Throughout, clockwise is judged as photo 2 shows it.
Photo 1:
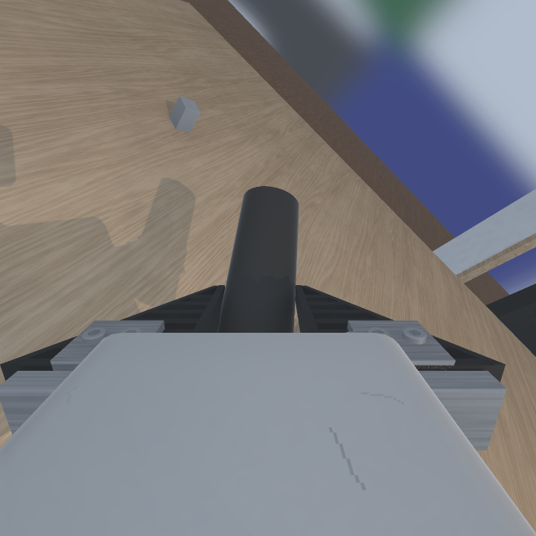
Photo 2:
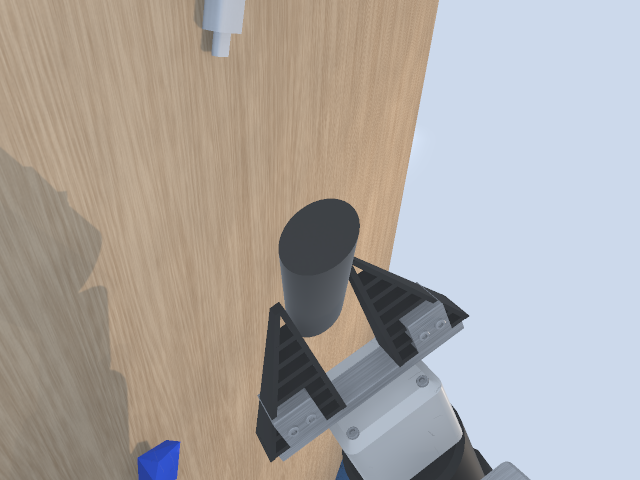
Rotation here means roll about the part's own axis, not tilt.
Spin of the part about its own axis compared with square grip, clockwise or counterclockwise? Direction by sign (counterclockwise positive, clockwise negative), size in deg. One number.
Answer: 13
